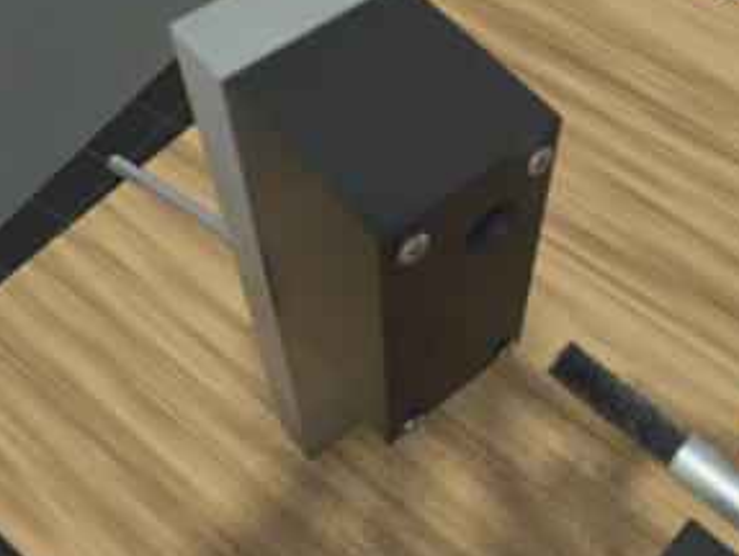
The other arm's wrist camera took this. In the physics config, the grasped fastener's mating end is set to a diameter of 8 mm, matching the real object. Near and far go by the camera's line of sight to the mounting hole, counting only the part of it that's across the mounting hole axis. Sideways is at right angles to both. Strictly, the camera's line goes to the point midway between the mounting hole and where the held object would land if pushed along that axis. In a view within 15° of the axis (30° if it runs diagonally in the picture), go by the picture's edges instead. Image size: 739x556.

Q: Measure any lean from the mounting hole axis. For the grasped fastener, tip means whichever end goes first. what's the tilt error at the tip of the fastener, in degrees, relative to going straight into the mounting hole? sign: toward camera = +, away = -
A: +4°
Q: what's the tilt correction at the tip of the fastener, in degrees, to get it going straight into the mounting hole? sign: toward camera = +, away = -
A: -4°
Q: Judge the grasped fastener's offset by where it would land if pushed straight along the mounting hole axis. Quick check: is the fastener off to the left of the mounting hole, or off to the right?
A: It's off to the left.
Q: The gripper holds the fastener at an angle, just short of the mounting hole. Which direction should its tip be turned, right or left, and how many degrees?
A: Right, 7 degrees
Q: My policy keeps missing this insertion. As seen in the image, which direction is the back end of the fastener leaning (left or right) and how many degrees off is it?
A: Right, 7 degrees
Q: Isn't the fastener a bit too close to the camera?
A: No
